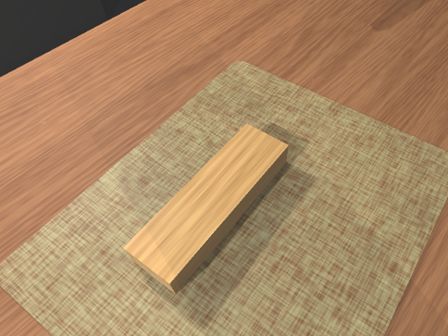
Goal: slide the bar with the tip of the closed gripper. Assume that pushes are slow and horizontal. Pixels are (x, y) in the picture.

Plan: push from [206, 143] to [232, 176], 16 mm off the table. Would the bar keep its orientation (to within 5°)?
No.
